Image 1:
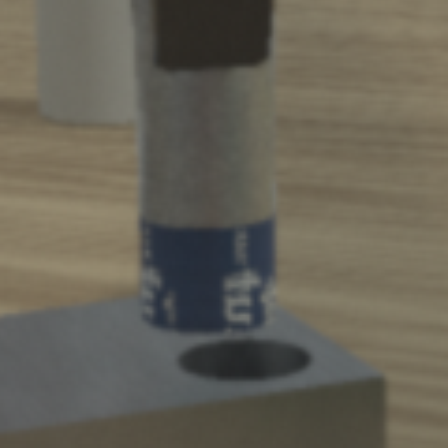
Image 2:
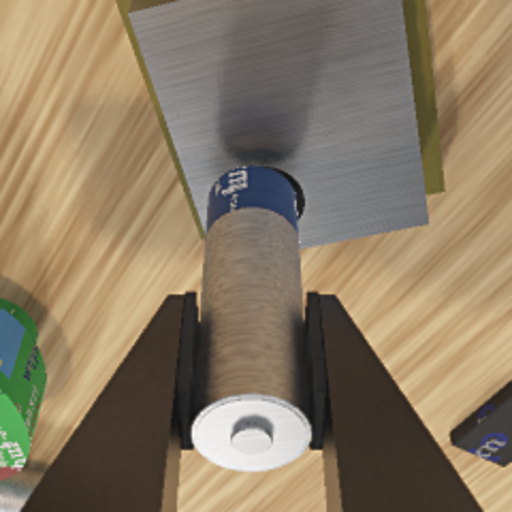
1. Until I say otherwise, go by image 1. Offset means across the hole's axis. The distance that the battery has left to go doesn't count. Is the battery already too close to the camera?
Yes

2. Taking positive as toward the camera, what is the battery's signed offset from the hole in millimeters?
+3.2 mm

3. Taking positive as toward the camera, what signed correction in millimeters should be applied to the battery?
-3.2 mm

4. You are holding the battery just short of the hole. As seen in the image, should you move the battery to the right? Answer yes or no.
Yes
